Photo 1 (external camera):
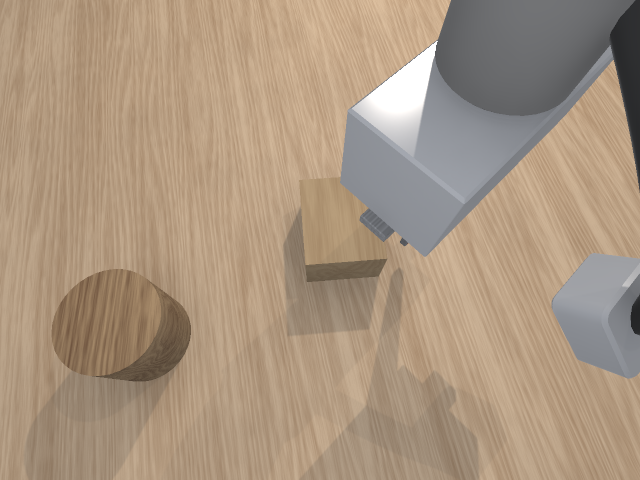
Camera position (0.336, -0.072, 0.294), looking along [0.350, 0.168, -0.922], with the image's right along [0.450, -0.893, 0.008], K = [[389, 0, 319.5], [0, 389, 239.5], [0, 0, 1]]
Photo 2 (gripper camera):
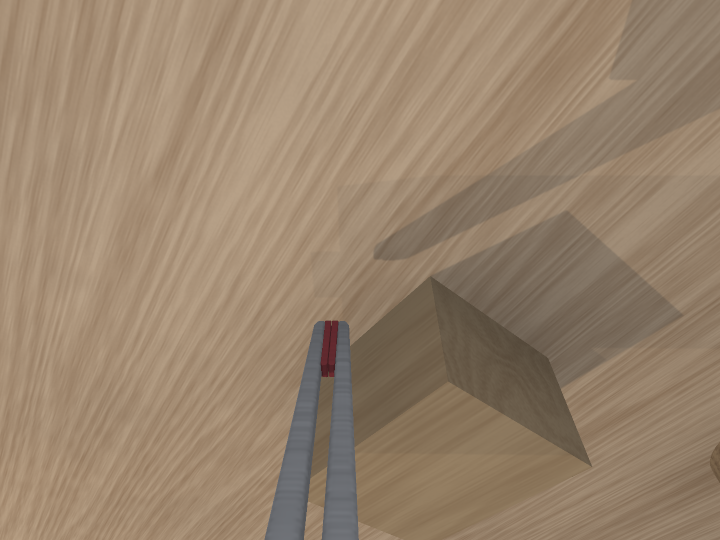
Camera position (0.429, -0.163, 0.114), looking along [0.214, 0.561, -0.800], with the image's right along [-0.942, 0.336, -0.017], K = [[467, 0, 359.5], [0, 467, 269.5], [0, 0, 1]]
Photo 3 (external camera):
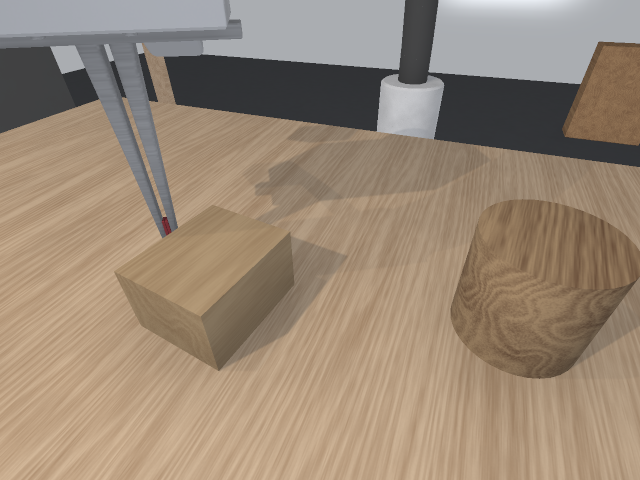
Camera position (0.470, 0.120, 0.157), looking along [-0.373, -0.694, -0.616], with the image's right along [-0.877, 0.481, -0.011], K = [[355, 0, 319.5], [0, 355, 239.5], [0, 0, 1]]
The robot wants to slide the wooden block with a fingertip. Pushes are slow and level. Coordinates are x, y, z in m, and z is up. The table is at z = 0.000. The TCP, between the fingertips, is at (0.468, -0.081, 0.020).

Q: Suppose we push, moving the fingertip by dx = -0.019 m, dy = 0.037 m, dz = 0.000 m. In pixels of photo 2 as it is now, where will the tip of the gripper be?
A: (431, 393)

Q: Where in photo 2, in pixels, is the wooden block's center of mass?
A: (427, 421)

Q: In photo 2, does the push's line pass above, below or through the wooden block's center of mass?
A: Above it

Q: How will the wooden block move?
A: It slides, and turns clockwise by about 20° (seen from above).

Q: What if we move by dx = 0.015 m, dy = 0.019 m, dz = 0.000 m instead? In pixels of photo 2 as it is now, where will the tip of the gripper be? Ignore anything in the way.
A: (308, 380)

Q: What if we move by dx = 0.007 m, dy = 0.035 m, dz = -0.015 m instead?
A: (354, 370)
